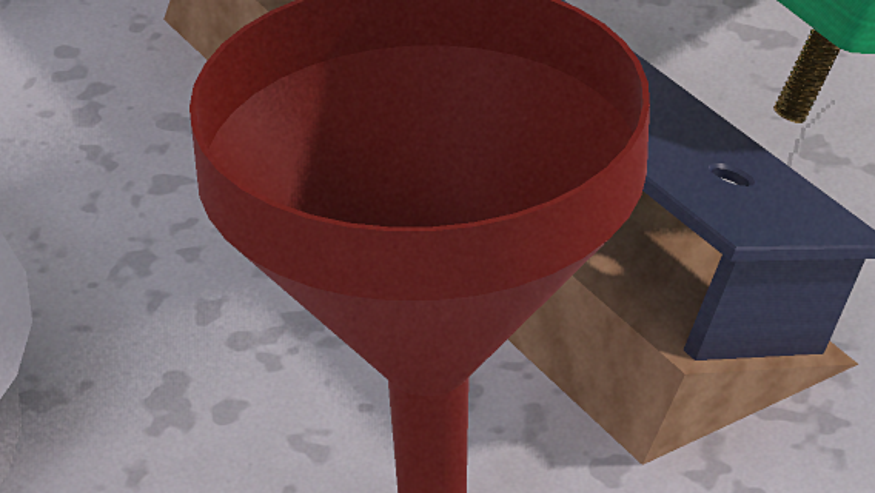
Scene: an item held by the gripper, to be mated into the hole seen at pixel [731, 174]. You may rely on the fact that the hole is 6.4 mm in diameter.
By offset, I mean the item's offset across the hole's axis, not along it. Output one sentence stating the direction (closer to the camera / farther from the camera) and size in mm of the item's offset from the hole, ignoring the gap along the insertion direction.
The item is 29.8 mm farther from the camera.
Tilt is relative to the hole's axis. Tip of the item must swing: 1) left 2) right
2
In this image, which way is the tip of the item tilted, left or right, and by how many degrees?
Left, 4 degrees
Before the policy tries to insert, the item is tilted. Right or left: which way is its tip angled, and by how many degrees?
Left, 4 degrees
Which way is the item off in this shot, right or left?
It's off to the right.
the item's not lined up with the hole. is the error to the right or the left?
to the right
